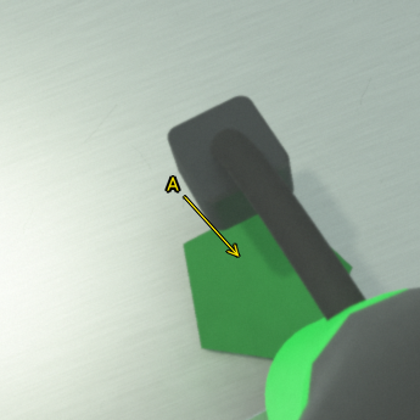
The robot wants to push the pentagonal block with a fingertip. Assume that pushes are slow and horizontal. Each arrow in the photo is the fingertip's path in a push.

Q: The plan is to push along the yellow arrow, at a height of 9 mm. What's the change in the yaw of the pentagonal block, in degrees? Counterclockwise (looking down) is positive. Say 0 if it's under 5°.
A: 0
